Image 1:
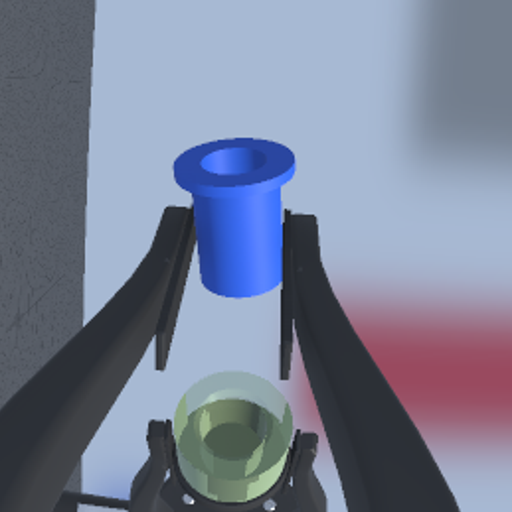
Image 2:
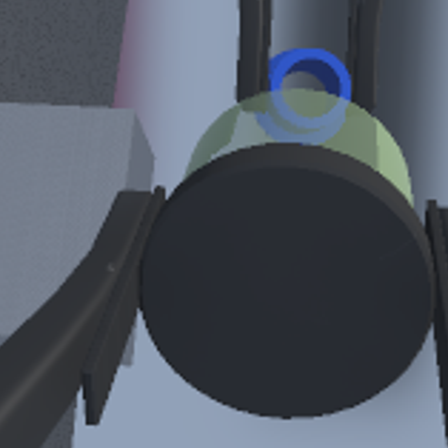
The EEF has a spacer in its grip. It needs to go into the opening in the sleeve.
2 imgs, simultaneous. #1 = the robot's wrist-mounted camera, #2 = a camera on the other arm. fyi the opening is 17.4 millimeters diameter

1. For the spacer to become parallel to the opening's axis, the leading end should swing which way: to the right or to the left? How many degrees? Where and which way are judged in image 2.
Left, 5°
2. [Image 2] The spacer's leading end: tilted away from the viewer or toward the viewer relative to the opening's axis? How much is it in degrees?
Toward, 25°
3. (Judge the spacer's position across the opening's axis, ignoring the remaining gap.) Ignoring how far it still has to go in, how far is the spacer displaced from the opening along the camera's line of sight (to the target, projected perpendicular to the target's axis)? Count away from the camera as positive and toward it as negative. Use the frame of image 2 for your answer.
+5.7 mm
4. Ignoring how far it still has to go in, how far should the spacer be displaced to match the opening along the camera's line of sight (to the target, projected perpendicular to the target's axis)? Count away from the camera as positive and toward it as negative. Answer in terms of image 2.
-5.7 mm
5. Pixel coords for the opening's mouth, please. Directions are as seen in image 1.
(233, 423)
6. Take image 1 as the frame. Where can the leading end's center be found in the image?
(242, 274)
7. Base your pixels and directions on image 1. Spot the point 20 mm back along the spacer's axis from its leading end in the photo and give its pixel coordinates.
(235, 177)
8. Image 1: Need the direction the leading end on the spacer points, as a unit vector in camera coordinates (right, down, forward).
[0.09, 0.90, 0.43]
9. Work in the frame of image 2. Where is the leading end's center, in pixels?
(311, 87)
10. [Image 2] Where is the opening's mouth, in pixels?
(297, 196)
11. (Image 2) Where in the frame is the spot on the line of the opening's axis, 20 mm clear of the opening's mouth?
(303, 141)
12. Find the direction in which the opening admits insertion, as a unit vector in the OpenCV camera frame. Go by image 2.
[-0.06, 0.40, -0.91]
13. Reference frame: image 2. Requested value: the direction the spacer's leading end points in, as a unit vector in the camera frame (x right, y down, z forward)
[0.07, -0.01, -1.00]
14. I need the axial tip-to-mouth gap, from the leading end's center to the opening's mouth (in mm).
62.7 mm
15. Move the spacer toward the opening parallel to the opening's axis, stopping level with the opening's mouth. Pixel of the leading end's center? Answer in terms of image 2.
(295, 233)
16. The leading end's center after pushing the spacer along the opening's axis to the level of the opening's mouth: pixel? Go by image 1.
(234, 403)
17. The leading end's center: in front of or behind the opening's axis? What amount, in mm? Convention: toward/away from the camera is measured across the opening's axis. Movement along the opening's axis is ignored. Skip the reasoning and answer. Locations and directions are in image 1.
Behind, 5.7 mm
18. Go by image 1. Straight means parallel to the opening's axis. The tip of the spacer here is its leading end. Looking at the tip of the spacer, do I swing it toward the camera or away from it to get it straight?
Away
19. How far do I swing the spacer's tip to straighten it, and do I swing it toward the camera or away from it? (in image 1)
25°, away from the camera
